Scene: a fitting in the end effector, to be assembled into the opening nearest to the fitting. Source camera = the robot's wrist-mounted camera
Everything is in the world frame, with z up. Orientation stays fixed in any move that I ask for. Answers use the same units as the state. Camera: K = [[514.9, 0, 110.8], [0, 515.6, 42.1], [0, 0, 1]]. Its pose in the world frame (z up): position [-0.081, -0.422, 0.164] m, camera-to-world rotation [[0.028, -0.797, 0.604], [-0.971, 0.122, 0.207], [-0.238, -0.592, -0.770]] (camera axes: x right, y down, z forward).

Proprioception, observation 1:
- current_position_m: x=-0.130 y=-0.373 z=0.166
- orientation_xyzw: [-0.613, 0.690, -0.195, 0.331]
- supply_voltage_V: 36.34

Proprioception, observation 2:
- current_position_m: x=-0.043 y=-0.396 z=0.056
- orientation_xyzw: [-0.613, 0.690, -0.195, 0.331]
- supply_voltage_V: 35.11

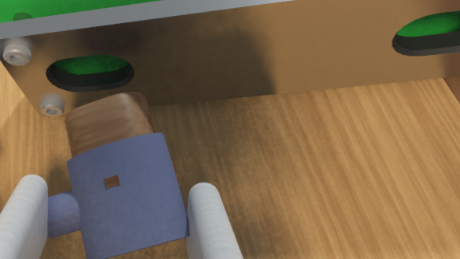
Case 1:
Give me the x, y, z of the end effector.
x=-0.043 y=-0.396 z=0.056
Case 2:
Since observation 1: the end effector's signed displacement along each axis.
x=0.087 y=-0.023 z=-0.110
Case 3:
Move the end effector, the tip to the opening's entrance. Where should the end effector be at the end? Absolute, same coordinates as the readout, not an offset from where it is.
x=-0.033 y=-0.392 z=0.055
